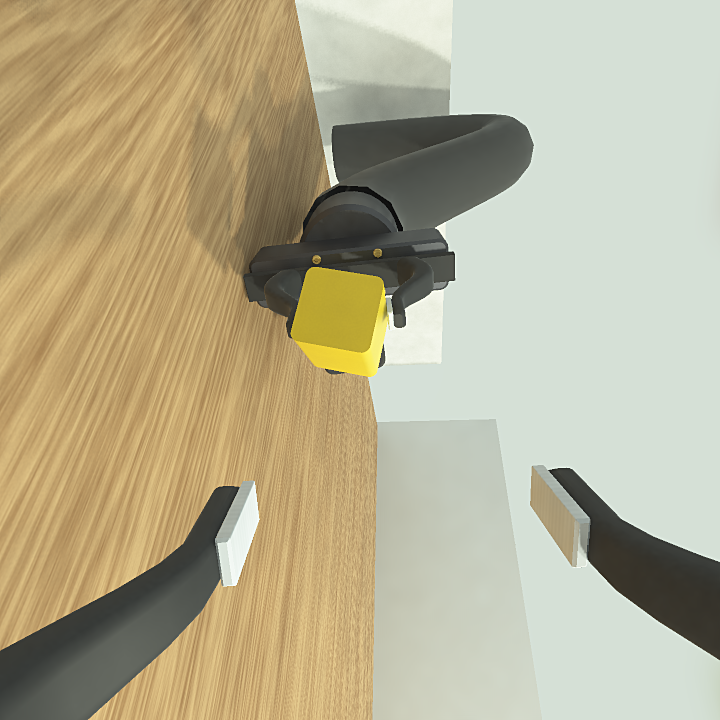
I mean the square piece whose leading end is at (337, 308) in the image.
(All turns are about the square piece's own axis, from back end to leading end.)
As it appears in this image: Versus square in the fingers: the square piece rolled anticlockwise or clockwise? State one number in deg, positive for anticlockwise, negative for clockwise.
-16.8
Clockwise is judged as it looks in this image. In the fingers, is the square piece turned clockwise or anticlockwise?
Clockwise
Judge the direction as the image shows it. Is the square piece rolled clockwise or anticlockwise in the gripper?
Clockwise
